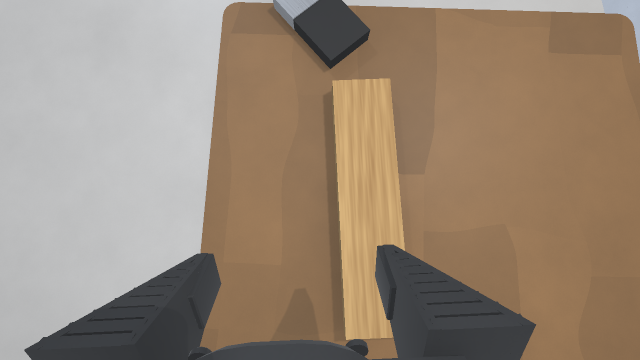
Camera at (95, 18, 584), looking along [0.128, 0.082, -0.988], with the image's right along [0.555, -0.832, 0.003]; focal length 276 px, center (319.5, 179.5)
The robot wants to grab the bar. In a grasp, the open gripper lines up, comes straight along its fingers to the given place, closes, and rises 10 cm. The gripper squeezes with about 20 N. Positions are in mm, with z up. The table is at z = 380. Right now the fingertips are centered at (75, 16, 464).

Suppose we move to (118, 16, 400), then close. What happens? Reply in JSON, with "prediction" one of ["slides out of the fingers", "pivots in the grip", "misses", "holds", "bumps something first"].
{"prediction": "bumps something first"}

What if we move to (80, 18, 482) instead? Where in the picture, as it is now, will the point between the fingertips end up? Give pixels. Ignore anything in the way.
(294, 257)

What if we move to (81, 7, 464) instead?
(321, 264)
